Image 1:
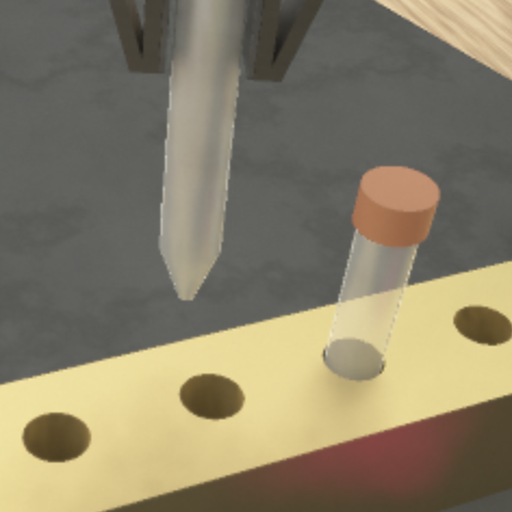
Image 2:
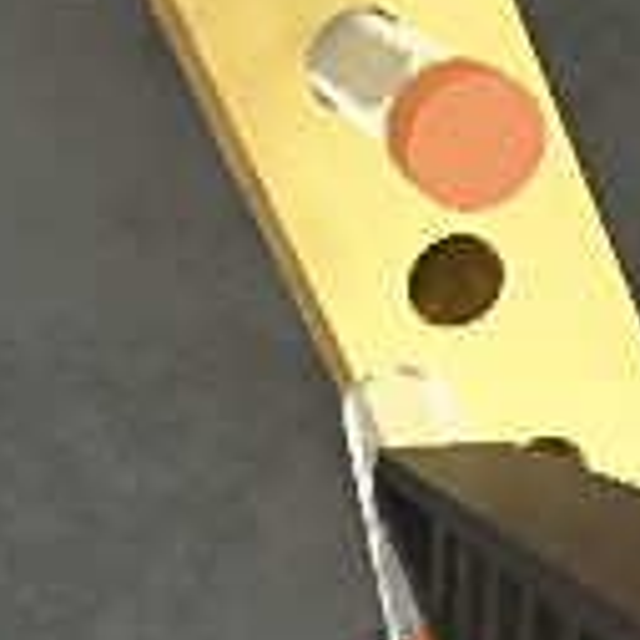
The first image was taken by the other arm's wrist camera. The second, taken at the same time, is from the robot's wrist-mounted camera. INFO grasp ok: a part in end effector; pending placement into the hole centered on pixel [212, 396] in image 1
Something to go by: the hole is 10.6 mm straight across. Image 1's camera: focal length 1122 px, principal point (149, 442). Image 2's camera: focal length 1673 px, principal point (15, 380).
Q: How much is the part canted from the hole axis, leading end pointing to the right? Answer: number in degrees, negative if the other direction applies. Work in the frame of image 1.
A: 2

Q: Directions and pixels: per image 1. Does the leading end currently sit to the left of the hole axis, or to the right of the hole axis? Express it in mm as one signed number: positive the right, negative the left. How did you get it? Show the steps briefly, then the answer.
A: Leading end at (185, 296), hole at (212, 396)
Gap along the axis ≈ 11.3 mm
Pushed straight in, it lands at (179, 348)
Its miss has a component of 38.2 px to the left
Scale that way ≈ 6.08 px/mm
Offset = 38.2 / 6.08 = 6.3 mm
=> -6.3

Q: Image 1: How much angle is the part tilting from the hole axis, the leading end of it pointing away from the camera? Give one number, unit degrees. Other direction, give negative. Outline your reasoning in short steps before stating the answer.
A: If it were straight, the part would be seen about 51° from end-on
It's seen about 61° from end-on
Its tail end leans 61 - 51 = 10° further from the camera, so its leading end points nearer to the camera
=> -10

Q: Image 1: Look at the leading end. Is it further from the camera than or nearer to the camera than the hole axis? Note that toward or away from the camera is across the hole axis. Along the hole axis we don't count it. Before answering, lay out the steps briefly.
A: Image 1: leading end at (185, 296), hole at (212, 396)
Image 2: leading end at (385, 376), hole at (455, 281)
Let g be the gap along the axis, d the offset away from image 1's camera, and s the offset to the right in image 1
s ≈ -6.3 mm
In image 1 it looks 15.2 mm out along the axis: 0.72 g + 0.7 d + 0.02 s = 15.2
In image 2 it looks 1.7 mm out along the axis: 0.46 g - 0.68 d - 0.57 s = 1.7
Solving: g = 11.2 mm, d = 10.4 mm
=> further
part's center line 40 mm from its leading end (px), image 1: (207, 44)
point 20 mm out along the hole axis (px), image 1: (226, 301)
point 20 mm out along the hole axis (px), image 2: (526, 348)
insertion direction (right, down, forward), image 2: [-0.09, -0.37, 0.92]
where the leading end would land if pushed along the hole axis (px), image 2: (353, 337)
